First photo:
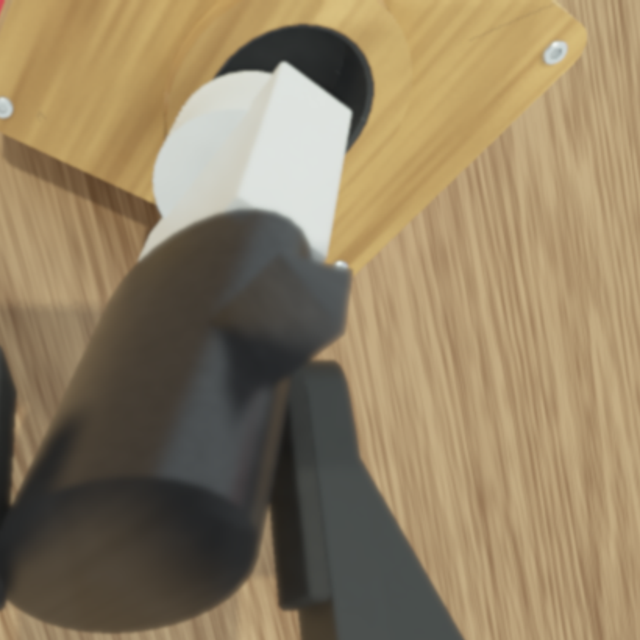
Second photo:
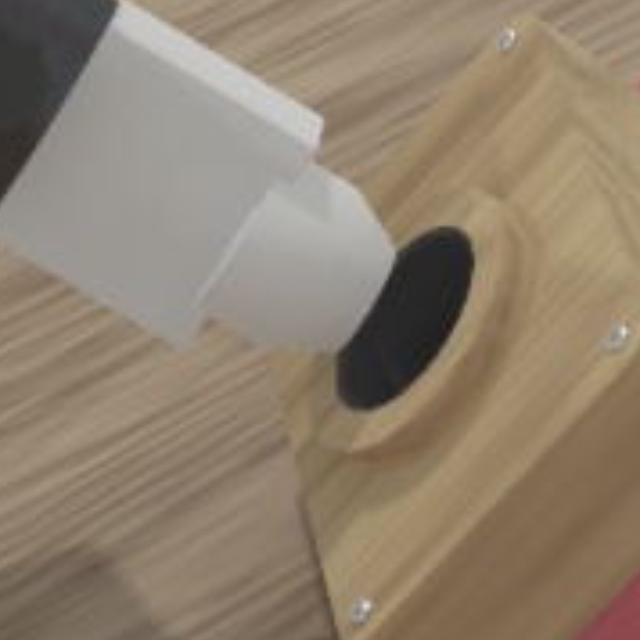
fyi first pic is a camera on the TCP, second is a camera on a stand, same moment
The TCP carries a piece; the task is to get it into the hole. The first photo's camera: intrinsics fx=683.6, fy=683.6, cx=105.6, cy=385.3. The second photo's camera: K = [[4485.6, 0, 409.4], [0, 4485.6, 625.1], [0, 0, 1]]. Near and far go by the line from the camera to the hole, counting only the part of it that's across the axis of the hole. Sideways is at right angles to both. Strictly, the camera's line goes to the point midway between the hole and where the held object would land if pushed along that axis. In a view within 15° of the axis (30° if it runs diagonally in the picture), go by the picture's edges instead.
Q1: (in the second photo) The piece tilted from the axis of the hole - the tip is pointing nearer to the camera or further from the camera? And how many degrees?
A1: 18 degrees nearer
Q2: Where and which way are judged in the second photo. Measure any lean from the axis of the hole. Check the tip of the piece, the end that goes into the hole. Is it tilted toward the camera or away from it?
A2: Toward the camera
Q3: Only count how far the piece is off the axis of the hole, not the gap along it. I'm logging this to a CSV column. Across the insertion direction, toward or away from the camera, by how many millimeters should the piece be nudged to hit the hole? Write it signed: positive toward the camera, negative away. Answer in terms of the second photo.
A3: 5.9
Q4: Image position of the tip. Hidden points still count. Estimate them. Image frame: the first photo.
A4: (257, 125)
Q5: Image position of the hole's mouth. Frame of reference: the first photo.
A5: (286, 112)
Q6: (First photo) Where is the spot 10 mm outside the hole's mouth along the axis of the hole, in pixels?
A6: (295, 140)
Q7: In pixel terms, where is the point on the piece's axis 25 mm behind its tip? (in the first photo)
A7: (232, 199)
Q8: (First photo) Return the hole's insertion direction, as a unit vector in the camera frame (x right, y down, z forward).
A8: [0.00, -0.76, 0.65]
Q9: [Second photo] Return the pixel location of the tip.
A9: (364, 300)
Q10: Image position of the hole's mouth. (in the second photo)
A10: (403, 318)
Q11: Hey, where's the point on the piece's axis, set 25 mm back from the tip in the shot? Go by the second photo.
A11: (222, 216)
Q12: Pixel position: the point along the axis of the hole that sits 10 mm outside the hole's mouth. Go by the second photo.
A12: (353, 286)
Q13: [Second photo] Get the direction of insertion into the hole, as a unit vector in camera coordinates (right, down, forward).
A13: [0.75, 0.44, 0.49]
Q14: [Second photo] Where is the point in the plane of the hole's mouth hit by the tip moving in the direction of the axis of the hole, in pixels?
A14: (386, 314)
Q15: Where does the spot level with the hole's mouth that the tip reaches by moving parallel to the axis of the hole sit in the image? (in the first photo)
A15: (254, 113)
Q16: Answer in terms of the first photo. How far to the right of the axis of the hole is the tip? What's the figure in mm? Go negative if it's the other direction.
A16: -5.4
